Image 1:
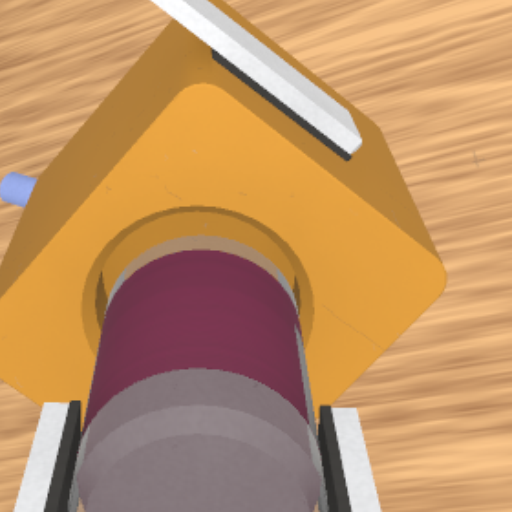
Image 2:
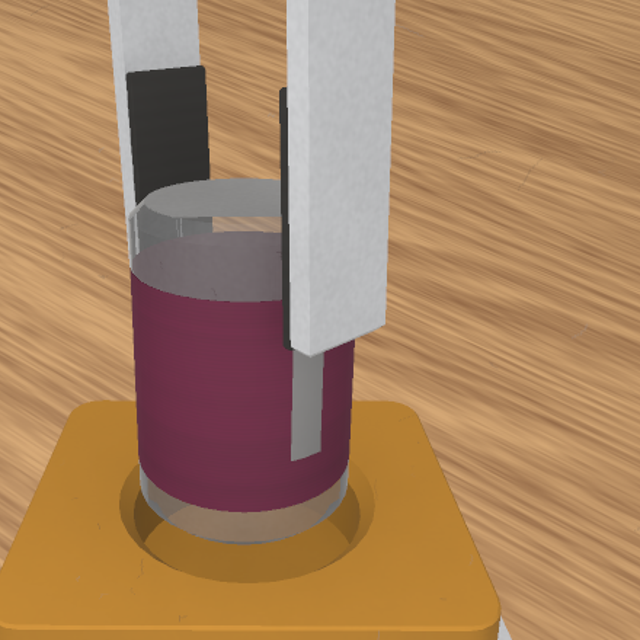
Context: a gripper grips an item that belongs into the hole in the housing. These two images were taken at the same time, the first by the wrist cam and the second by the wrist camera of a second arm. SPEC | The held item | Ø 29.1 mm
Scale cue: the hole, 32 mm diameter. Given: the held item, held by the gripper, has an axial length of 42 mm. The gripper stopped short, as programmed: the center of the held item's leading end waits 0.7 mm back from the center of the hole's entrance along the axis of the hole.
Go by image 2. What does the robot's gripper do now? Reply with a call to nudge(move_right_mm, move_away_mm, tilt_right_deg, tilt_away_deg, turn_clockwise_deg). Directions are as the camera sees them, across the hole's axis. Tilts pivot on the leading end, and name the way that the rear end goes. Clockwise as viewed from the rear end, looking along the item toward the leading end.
nudge(0.4, -0.5, 0, 0, 0)
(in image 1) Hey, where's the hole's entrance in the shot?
(197, 312)
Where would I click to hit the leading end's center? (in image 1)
(202, 315)
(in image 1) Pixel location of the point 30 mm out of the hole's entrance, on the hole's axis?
(194, 450)
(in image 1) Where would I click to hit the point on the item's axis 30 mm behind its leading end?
(199, 454)
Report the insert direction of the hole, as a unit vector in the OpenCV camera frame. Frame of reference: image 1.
[0.00, -0.26, 0.97]
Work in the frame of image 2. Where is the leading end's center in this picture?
(243, 485)
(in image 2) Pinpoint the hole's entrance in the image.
(246, 492)
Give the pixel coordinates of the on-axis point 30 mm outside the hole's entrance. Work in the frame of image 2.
(247, 293)
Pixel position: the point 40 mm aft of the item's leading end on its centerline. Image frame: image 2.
(244, 211)
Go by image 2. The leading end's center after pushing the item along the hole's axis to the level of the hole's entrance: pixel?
(243, 489)
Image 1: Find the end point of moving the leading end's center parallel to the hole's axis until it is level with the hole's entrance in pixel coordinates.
(202, 312)
